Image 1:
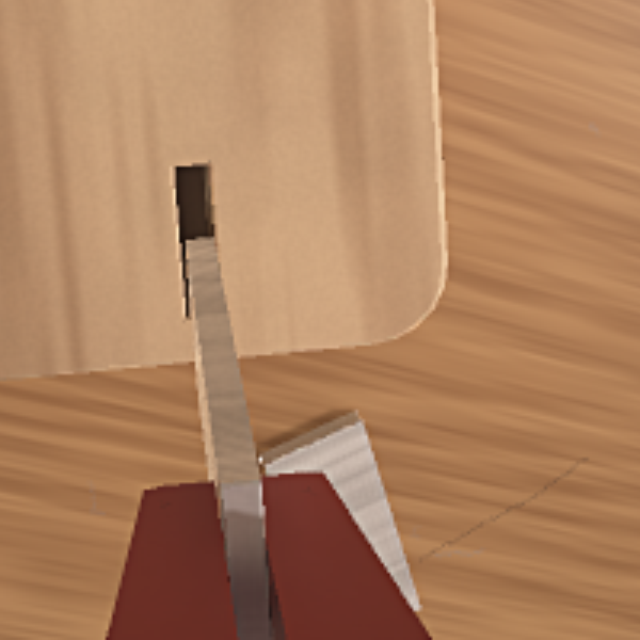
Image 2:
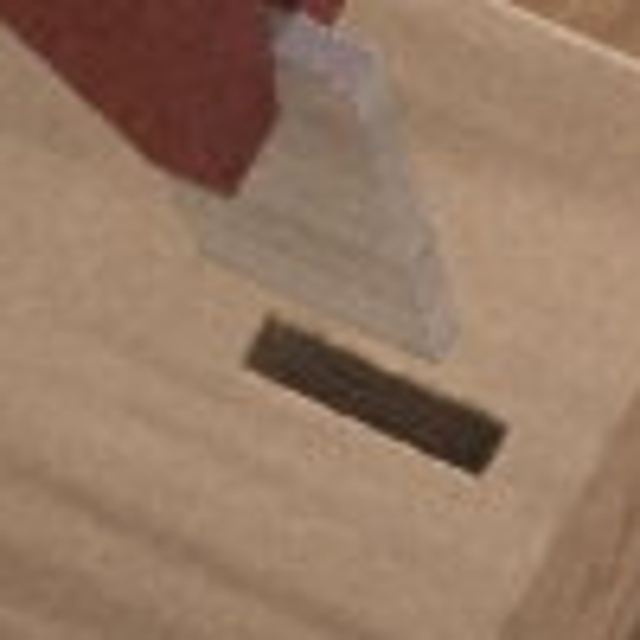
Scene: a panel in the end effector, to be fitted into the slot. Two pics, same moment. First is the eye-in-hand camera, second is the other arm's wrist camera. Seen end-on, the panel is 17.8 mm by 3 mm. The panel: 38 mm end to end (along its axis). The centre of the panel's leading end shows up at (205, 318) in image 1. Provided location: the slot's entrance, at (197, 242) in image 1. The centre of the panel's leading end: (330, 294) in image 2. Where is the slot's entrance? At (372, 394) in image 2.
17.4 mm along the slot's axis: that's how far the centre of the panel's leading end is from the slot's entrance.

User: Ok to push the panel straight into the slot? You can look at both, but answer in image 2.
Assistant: Yes. It's lined up and straight, so push it straight in.
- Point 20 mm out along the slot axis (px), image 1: (212, 331)
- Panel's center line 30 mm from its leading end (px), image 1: (237, 517)
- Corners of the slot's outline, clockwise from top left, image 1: (173, 168), (208, 165), (221, 314), (186, 317)
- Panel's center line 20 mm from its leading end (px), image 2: (280, 155)
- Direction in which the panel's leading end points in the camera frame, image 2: [0.11, 0.22, 0.97]
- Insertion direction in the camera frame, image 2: [0.11, 0.22, 0.97]
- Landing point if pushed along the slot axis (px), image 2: (368, 399)
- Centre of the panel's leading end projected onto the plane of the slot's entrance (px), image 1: (193, 242)

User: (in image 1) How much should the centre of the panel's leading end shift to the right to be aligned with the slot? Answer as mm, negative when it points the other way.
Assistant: 0.4
